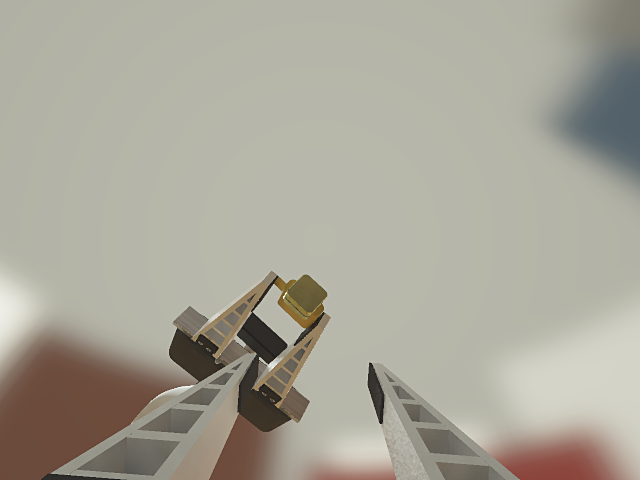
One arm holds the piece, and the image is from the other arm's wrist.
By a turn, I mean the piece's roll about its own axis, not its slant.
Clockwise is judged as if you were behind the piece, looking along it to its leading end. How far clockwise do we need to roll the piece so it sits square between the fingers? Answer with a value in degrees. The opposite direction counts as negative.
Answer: +7
